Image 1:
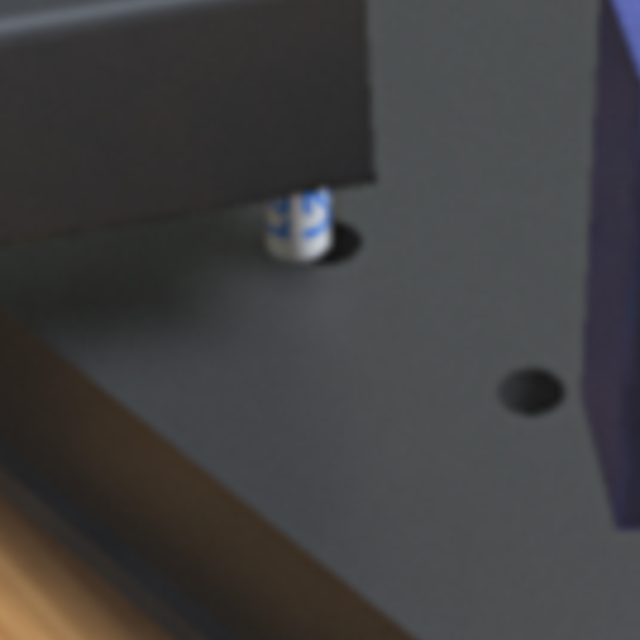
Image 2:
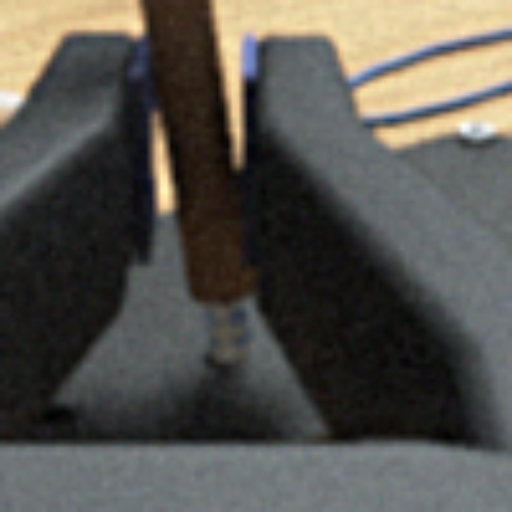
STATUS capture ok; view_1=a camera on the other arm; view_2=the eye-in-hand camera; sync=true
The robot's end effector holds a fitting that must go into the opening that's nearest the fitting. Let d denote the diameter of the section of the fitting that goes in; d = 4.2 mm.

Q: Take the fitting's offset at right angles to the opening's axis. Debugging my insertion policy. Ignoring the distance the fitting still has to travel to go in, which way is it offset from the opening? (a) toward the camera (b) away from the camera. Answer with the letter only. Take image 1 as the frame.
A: a
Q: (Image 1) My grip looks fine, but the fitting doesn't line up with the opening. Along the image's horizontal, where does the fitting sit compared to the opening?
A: To the left of it.
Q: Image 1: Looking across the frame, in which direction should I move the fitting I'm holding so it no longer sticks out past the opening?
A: To the right.
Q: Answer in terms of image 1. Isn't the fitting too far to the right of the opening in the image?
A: No
